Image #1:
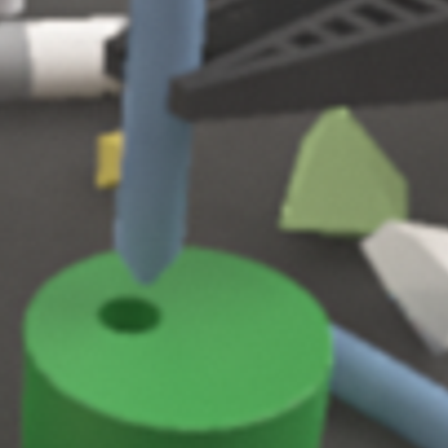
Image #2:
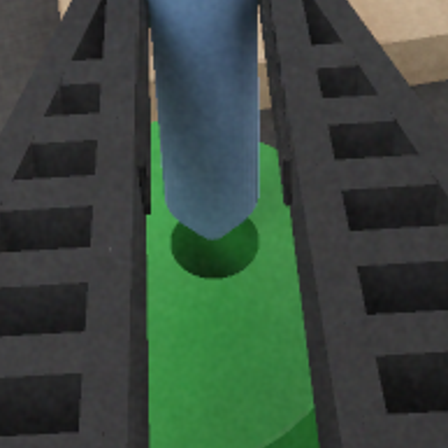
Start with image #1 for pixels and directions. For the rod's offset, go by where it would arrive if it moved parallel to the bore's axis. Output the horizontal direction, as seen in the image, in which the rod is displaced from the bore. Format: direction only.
right
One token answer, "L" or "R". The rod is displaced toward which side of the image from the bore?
R
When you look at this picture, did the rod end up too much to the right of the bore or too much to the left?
right
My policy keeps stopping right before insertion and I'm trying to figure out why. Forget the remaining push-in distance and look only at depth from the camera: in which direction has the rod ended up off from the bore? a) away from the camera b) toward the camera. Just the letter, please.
a
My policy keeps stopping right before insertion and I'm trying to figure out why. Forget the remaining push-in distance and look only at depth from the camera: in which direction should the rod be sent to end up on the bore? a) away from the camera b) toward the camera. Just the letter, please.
b
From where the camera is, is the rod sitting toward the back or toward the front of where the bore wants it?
back
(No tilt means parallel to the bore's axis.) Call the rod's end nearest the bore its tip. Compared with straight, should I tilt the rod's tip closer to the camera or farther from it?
Farther from the camera.
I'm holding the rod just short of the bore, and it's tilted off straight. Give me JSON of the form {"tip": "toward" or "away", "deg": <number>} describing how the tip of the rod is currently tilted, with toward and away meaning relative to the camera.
{"tip": "toward", "deg": 2}
